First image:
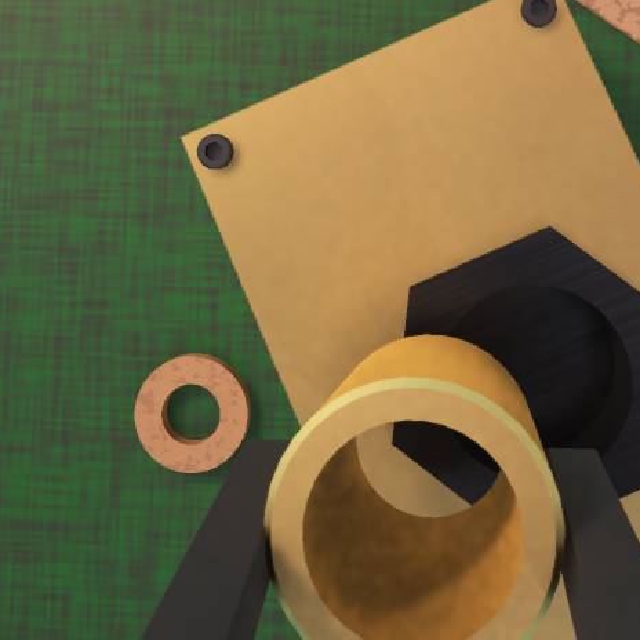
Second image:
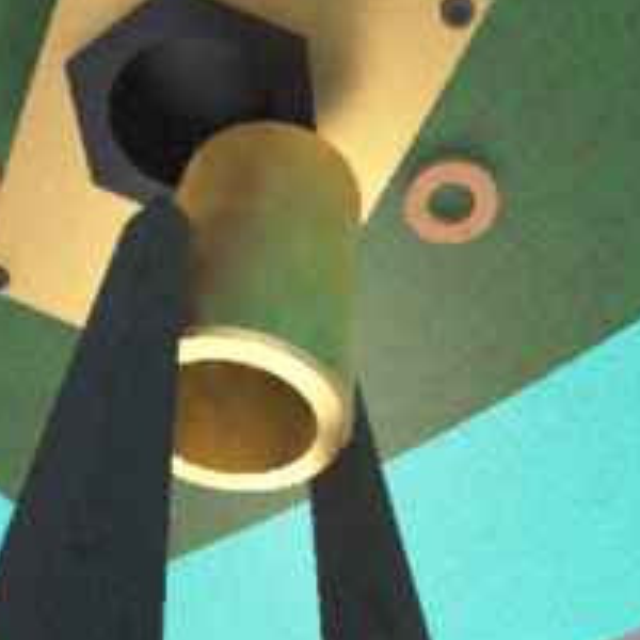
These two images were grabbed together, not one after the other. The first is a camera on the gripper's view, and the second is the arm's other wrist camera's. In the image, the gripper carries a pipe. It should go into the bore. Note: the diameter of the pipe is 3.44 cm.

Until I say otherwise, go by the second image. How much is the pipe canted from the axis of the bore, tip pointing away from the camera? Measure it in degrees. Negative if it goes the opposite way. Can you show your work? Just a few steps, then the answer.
If it were straight, the pipe would be seen about 32° from end-on
It's seen about 35° from end-on
Its rear end leans 35 - 32 = 3° further from the camera, so its tip points nearer to the camera
So: -3

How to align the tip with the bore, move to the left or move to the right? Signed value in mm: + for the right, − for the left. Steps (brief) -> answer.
Tip at [271, 201], bore at [192, 117]
Gap along the axis ≈ 16.3 mm
Pushed straight in, it lands at [276, 160]
Its miss has a component of 92.3 px to the right
Scale that way ≈ 4.87 px/mm
Offset = 92.3 / 4.87 = 19.0 mm
So: -19.0

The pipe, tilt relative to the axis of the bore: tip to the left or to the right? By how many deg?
Right, 1°

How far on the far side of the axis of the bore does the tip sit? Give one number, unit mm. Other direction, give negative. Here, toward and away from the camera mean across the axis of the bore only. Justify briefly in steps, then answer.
Tip at [271, 201], bore at [192, 117]
Gap along the axis ≈ 16.3 mm
Pushed straight in, it lands at [276, 160]
Its miss has a component of 21.6 px further from the camera
Scale that way ≈ 4.3 px/mm
Offset = 21.6 / 4.3 = 5.0 mm
So: +5.0

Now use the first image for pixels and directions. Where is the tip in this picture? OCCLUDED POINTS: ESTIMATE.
[430, 439]

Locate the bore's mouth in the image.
[534, 382]

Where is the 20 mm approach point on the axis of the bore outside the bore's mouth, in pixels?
[543, 406]

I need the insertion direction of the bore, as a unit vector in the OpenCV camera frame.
[0.05, 0.07, 1.00]

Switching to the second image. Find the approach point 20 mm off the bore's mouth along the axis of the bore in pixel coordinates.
[175, 165]

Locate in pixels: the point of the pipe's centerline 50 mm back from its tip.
[232, 397]

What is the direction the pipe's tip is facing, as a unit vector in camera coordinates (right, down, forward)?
[0.14, -0.52, 0.84]

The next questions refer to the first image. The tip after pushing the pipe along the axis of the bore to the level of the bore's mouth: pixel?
[433, 416]
